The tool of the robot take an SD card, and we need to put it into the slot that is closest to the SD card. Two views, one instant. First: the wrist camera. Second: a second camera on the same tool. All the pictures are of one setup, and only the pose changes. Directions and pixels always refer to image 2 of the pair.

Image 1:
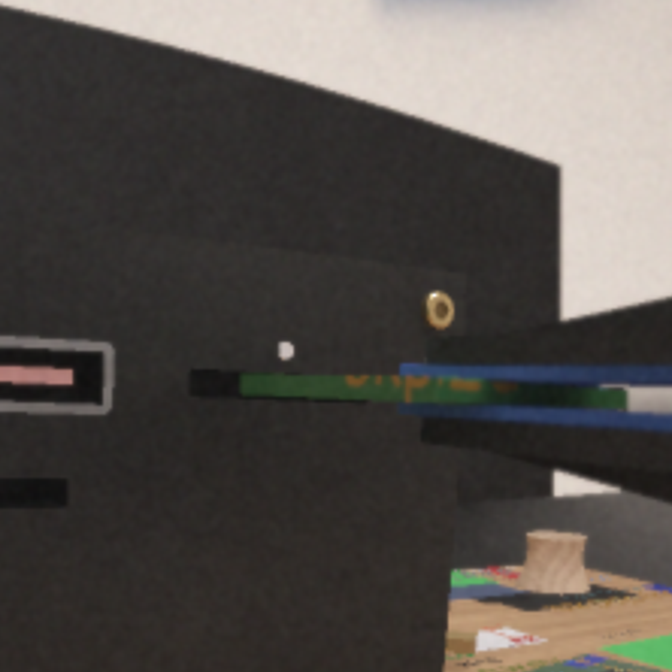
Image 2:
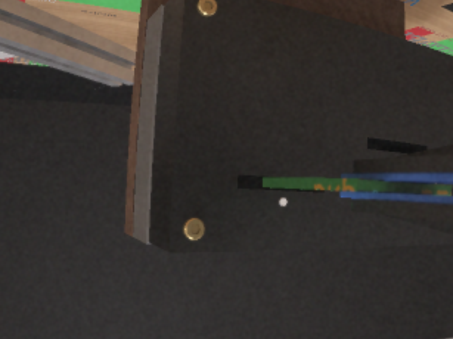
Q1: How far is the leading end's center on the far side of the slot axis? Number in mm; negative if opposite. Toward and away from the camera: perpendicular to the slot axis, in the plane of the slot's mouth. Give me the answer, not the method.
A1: 0.0
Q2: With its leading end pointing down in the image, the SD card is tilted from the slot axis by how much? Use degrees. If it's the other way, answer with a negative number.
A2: 0
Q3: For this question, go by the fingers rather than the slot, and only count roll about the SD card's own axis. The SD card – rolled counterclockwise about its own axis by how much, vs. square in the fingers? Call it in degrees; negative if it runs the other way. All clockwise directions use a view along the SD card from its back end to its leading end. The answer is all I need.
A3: 0
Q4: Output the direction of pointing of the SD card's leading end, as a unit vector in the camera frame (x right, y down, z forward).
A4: [-0.44, -0.02, 0.90]

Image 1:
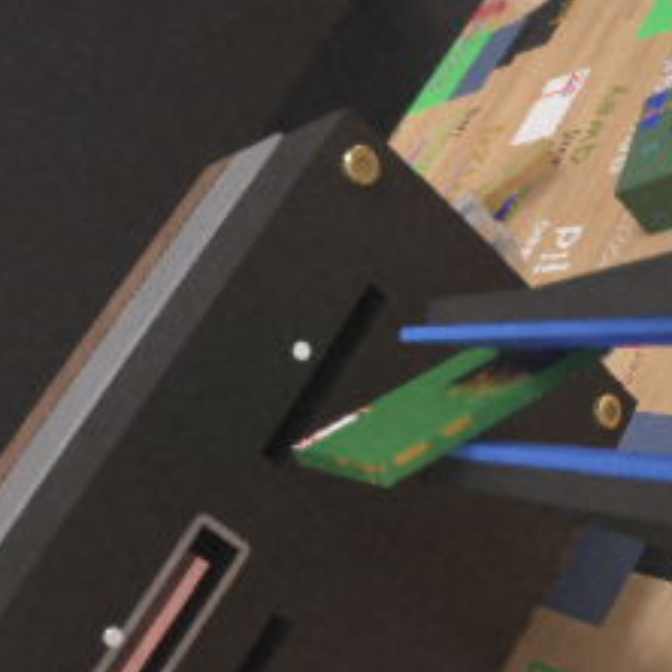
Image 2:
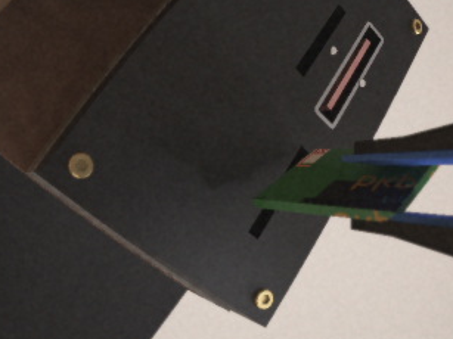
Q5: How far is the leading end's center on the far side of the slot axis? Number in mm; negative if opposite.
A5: -3.5
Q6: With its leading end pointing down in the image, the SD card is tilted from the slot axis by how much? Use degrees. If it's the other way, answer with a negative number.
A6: -1
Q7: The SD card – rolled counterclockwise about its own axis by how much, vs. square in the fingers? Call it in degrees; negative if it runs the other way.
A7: +30
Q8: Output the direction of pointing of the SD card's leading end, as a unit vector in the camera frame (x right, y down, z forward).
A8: [-0.71, -0.05, 0.70]
